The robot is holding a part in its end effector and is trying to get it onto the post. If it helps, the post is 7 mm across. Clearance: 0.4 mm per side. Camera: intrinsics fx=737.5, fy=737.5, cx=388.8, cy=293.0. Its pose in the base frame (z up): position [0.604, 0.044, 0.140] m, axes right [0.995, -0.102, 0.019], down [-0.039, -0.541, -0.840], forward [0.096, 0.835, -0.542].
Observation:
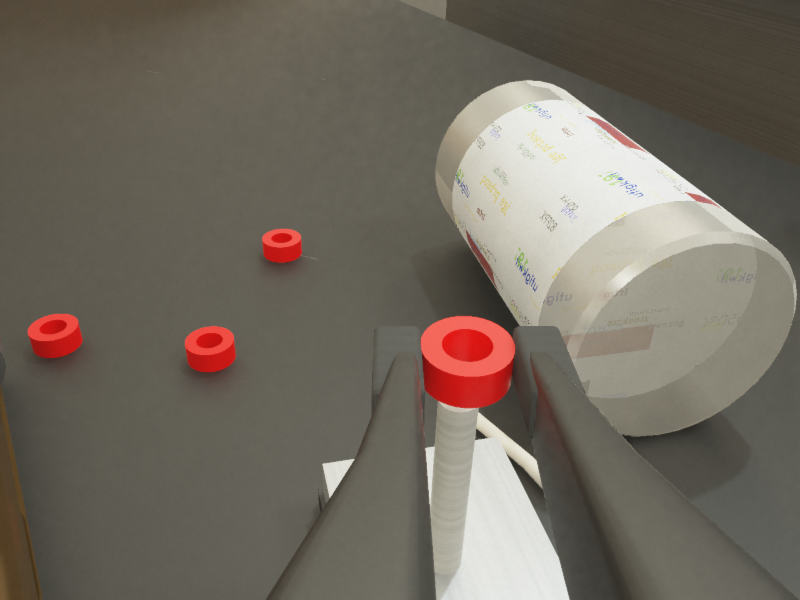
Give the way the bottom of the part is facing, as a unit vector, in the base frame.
[0.02, 0.05, -1.00]
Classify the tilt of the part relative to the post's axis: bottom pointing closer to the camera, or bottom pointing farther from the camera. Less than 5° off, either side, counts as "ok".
ok
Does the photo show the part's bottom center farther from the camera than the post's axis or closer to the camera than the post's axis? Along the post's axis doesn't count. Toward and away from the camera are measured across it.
closer
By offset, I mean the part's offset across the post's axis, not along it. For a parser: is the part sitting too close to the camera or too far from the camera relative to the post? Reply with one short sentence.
It is too close to the camera.
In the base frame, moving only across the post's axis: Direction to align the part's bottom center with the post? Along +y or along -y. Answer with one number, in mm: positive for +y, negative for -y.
+5.0
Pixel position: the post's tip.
(458, 398)
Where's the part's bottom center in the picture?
(464, 377)
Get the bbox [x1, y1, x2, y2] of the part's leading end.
[419, 348, 510, 409]
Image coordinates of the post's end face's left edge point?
(438, 396)
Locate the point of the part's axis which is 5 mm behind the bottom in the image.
(466, 353)
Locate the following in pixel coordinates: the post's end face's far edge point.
(460, 385)
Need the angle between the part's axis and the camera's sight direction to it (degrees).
48°
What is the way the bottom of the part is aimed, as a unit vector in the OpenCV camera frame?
[0.00, 0.81, 0.58]
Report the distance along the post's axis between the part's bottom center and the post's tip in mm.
8.7 mm
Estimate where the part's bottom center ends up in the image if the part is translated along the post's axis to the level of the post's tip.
(460, 418)
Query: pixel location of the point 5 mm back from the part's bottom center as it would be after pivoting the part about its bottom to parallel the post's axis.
(467, 352)
